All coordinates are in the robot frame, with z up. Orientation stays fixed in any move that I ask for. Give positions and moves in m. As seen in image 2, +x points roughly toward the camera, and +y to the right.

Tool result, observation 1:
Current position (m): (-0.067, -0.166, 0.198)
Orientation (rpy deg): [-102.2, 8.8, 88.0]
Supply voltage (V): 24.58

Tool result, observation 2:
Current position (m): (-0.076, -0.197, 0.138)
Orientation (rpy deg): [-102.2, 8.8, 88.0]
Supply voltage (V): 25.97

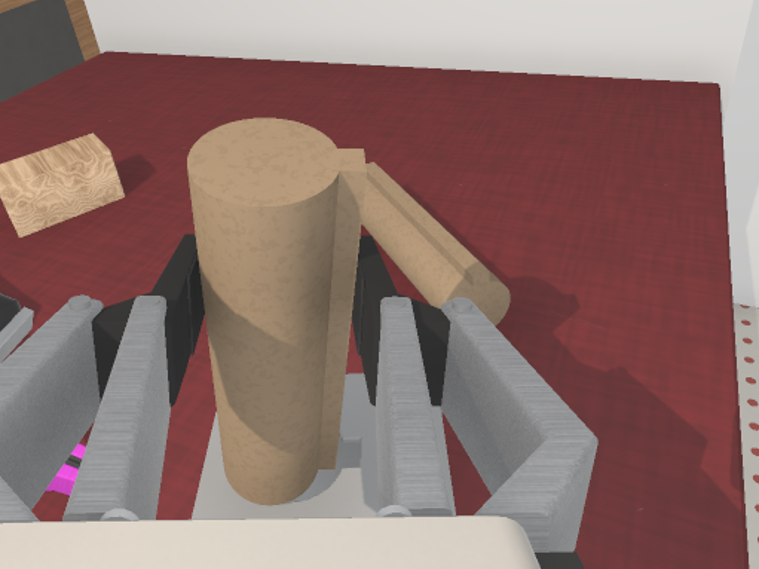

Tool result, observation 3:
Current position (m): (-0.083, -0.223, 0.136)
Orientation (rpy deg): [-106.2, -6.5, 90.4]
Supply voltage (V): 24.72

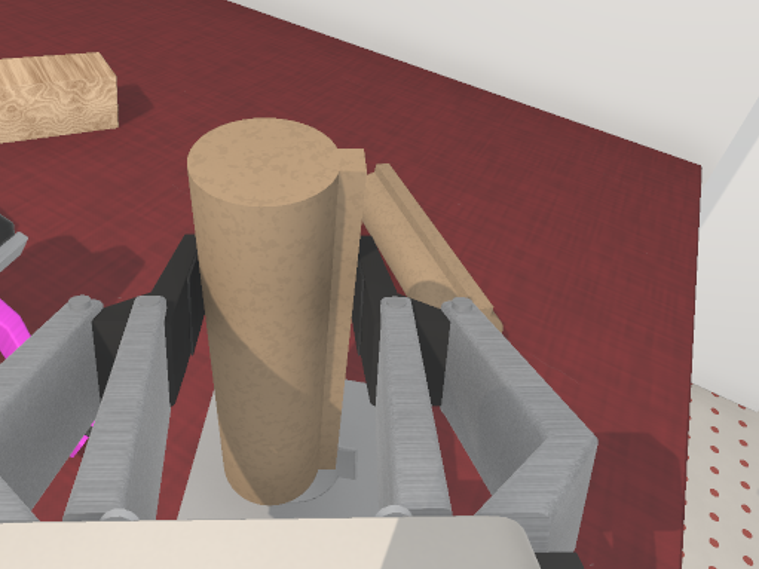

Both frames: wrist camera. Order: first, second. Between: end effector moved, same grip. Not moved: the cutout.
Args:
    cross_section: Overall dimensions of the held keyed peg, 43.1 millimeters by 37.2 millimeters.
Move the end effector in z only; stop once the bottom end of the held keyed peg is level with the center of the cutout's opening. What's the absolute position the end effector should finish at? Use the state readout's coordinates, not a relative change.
(-0.083, -0.223, 0.131)
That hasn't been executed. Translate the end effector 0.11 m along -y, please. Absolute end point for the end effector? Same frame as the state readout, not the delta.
(-0.083, -0.333, 0.136)
